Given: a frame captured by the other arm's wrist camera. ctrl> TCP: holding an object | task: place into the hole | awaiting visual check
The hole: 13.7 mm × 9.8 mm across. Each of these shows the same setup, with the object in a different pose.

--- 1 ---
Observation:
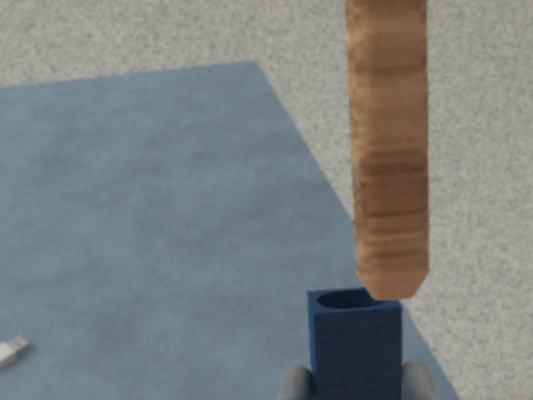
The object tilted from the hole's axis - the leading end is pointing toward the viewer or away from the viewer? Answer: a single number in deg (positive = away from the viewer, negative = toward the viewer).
-1.0
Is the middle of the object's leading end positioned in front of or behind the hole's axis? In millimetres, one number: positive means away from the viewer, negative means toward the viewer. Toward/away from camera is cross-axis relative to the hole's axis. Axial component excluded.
-14.1
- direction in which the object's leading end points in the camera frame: [0.06, 0.95, 0.32]

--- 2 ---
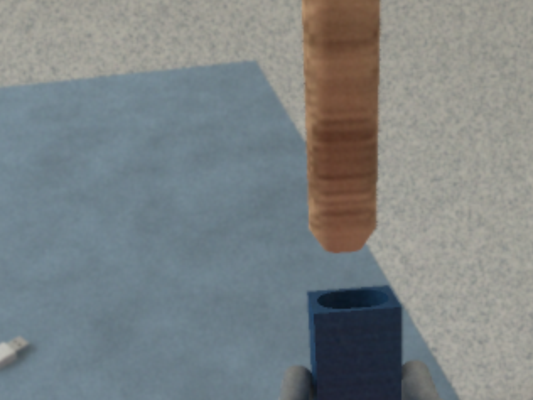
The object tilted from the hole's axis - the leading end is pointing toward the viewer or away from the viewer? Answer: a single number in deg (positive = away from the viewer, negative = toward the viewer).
9.5
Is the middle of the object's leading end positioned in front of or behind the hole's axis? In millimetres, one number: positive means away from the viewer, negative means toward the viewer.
-1.6
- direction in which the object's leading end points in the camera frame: [0.02, 0.87, 0.49]

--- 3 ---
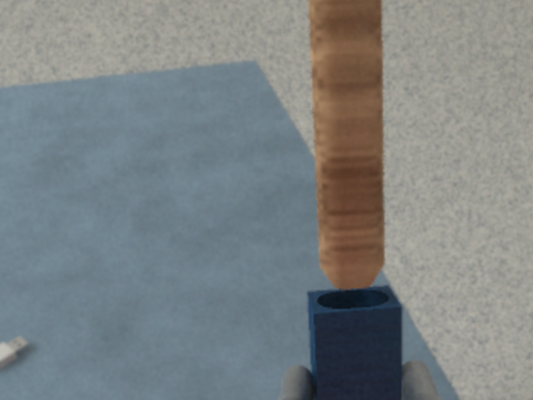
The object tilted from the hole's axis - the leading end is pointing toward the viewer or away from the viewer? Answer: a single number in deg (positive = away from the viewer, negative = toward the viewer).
0.0
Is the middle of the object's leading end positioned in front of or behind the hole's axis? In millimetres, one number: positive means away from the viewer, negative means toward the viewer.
0.0
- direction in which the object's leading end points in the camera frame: [0.04, 0.94, 0.34]

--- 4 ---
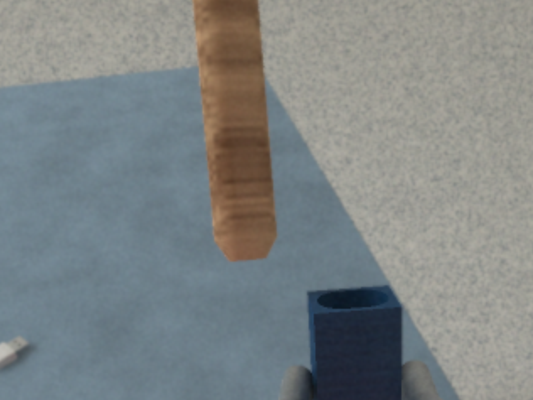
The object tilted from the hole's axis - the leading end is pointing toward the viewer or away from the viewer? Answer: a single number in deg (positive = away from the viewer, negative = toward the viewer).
-13.0
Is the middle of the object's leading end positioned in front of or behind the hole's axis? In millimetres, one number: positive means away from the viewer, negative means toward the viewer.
5.4
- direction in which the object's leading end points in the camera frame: [0.07, 0.99, 0.12]

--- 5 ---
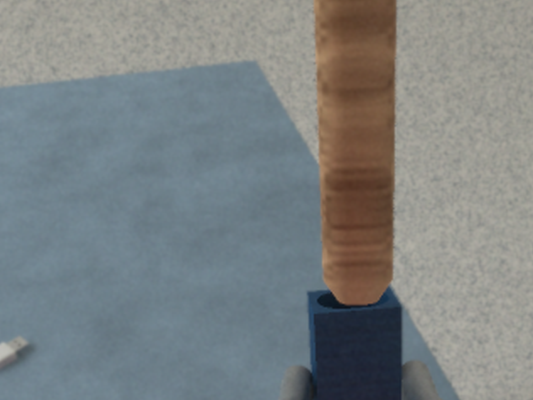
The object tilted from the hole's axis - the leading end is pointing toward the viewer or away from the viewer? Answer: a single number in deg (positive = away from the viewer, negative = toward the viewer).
5.5
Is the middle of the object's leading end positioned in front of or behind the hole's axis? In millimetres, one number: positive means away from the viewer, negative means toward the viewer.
-8.9
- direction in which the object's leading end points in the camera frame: [0.03, 0.90, 0.43]

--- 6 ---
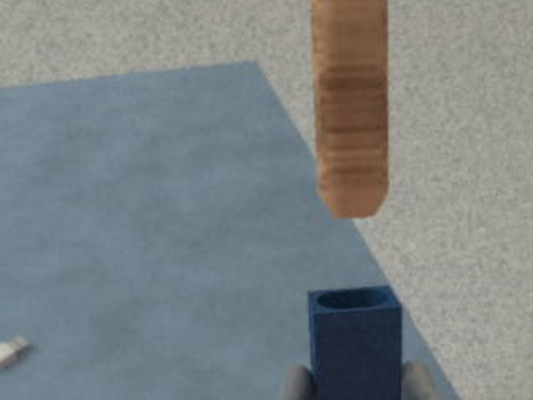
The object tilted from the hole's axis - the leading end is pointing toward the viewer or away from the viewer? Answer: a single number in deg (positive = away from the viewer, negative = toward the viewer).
-0.6
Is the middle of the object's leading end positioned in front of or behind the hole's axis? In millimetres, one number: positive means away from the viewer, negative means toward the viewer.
-7.0
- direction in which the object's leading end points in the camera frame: [0.04, 0.94, 0.33]

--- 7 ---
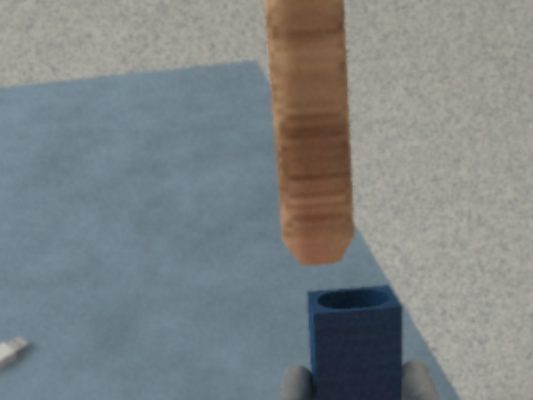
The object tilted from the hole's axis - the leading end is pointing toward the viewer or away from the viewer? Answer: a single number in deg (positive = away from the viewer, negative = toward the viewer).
-2.1
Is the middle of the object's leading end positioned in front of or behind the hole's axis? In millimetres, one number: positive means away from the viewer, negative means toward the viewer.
-10.9
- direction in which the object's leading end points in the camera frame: [0.06, 0.95, 0.30]

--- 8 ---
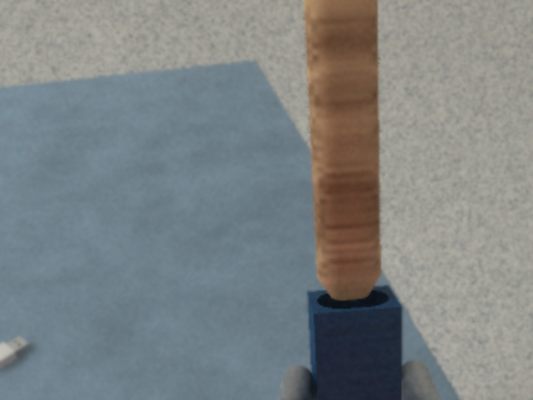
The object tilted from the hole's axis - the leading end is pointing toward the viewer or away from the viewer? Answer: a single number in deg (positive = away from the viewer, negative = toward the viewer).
1.9
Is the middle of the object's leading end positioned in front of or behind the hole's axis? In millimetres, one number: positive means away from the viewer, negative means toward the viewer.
1.6
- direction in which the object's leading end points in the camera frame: [0.04, 0.93, 0.37]
